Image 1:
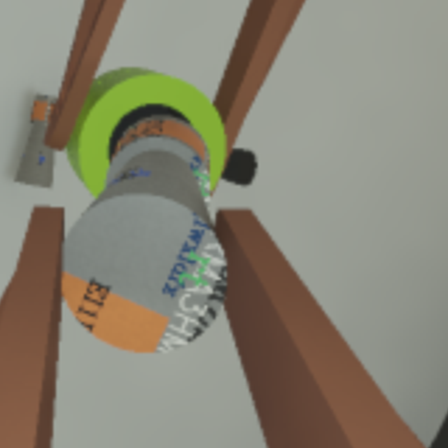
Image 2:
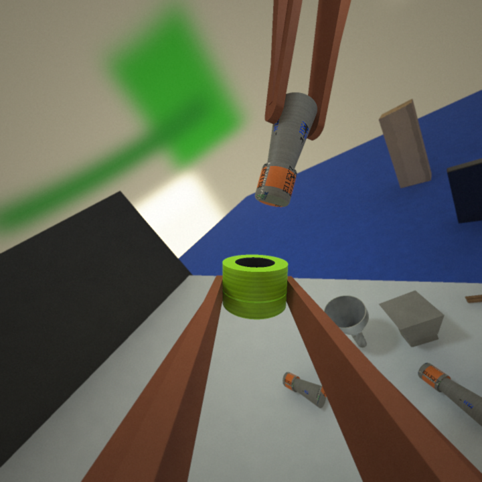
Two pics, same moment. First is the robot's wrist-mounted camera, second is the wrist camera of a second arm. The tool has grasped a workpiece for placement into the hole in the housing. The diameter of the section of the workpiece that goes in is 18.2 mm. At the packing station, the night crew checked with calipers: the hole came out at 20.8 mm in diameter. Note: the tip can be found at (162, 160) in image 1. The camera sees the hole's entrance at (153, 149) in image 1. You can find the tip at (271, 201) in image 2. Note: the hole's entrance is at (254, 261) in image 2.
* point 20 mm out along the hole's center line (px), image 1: (178, 166)
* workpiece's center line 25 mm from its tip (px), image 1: (154, 205)
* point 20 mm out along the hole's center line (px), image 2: (255, 225)
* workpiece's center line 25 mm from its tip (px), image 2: (283, 155)
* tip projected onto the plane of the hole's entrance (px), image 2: (269, 262)
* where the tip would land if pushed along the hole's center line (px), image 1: (124, 134)
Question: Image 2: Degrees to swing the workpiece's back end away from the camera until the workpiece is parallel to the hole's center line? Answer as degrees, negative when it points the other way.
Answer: -14.5
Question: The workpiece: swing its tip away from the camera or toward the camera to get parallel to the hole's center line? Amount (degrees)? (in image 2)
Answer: away, 14.5°
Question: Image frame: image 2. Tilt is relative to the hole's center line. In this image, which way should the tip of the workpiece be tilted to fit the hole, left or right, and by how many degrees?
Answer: Right, 13.2 degrees
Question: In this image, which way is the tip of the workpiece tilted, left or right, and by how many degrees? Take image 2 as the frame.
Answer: Left, 13.2 degrees
